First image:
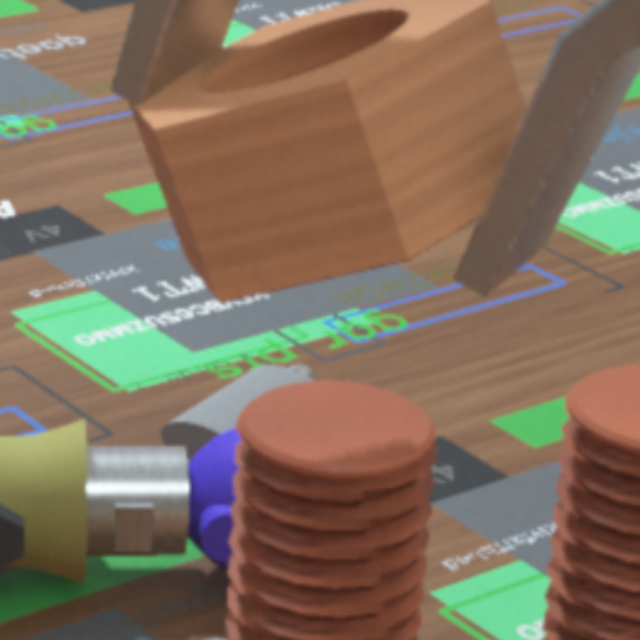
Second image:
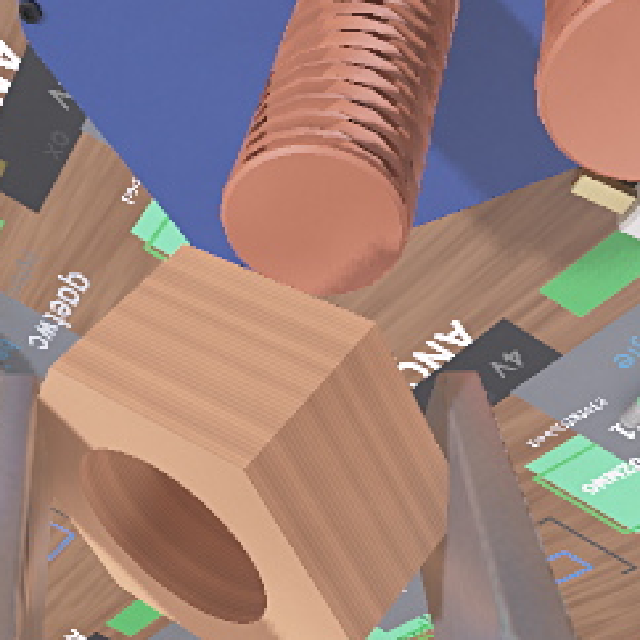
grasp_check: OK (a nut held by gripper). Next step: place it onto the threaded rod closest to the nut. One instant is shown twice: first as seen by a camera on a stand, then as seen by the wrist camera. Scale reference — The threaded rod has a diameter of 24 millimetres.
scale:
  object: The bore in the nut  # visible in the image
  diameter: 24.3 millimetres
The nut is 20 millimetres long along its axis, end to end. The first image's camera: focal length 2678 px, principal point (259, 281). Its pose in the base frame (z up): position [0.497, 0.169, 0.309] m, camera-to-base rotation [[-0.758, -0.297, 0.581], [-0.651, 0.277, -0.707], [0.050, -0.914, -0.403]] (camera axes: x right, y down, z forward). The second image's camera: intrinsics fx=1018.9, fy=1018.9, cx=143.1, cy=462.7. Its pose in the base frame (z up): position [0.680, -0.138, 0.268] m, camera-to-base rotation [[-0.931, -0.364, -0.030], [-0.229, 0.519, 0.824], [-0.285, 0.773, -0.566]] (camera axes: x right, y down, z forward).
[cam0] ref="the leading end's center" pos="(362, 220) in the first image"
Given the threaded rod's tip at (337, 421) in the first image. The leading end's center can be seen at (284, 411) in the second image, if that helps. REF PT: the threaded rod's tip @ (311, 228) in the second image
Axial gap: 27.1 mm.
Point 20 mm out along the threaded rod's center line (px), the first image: (348, 264)
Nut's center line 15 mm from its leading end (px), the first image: (319, 95)
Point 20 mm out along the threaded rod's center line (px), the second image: (277, 343)
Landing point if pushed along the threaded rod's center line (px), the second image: (329, 250)
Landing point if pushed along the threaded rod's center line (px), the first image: (347, 436)
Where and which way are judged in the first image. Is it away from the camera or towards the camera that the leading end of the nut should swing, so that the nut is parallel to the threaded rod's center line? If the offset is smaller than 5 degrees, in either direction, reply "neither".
Away
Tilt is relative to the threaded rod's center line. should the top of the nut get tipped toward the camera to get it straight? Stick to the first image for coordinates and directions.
yes
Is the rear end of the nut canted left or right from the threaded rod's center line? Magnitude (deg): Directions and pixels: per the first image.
22 degrees left
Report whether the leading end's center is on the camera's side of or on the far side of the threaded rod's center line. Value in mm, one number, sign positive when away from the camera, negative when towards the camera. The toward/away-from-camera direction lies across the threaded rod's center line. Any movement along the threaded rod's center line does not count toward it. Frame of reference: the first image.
-4
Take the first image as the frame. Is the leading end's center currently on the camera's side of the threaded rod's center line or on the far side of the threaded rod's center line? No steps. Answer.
Camera's side
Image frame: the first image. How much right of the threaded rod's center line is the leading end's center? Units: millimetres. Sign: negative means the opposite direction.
1
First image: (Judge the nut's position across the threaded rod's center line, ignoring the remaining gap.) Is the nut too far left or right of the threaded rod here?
right
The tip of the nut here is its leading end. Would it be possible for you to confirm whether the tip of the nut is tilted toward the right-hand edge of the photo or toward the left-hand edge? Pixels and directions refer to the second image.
It is tilted toward the right-hand edge.
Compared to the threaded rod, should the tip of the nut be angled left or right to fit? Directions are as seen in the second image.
Left.
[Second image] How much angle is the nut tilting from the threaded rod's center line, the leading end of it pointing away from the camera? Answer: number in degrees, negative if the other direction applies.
-6
